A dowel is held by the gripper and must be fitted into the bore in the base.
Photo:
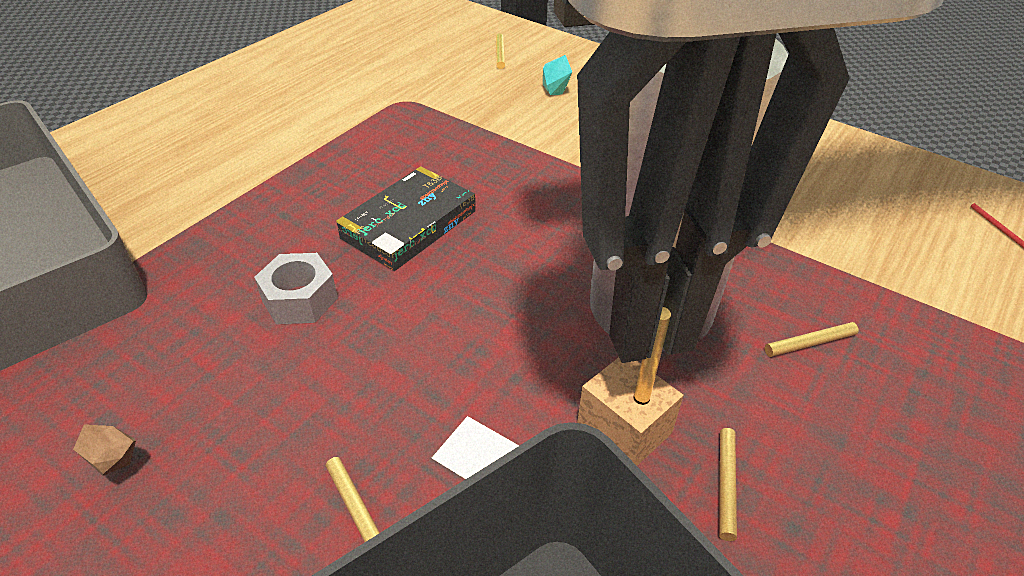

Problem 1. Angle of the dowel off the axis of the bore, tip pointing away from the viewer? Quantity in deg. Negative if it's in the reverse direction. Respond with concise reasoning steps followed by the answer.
If it were straight, the dowel would be seen about 39° from end-on
It's seen about 38° from end-on
Its upper end leans 39 - 38 = 1° toward the viewer, so its tip points away from the viewer
So: 1

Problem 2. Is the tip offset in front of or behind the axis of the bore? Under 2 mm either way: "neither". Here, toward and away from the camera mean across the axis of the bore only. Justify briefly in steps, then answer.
Tip at (642, 395), bore at (641, 398)
Gap along the axis ≈ 1.6 mm
Pushed straight in, it lands at (641, 398)
Its miss has a component of 0.3 px toward the viewer
Scale that way ≈ 2.0 px/mm
Offset = 0.3 / 2.0 = 0.2 mm
So: neither

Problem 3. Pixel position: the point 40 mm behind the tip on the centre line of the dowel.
(658, 327)

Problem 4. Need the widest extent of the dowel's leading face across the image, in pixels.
16 px

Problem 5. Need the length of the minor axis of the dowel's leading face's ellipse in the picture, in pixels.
12 px

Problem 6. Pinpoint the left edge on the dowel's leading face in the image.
(634, 393)

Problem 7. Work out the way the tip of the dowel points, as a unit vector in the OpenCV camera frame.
[-0.01, 0.71, 0.70]

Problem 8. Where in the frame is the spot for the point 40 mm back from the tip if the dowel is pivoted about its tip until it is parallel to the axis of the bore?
(658, 327)
